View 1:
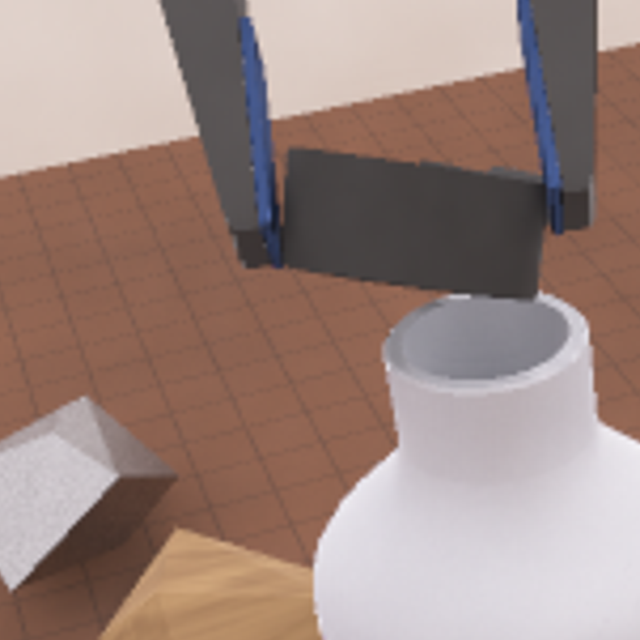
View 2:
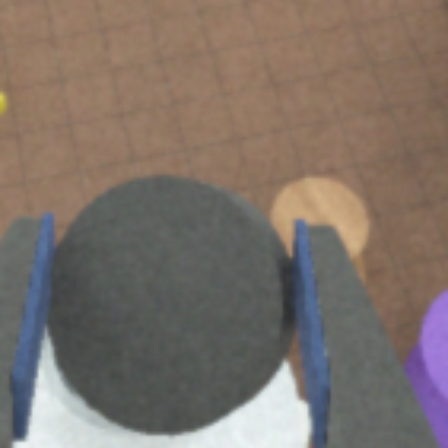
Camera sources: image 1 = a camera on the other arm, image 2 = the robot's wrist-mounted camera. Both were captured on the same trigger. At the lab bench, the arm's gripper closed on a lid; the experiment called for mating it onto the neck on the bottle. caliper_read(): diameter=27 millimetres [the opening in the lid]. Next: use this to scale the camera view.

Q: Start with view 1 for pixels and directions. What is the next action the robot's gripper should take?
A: Swing the lid's tail end 14.7 deg to the left and 24.9 deg toward the viewer, pivoting on its leading end. Shift the lid 8.3 mm to the right and 2.2 mm away from the viewer. Then guide it straight on.
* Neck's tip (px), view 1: [485, 336]
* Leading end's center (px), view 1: [409, 281]
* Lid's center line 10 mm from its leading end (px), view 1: [417, 196]
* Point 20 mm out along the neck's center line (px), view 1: [465, 186]
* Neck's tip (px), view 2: [126, 339]
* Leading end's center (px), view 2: [186, 297]
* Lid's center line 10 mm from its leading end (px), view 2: [167, 300]
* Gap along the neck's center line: 9.8 mm
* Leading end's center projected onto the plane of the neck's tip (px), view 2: [185, 325]
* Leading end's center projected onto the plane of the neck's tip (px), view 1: [420, 353]
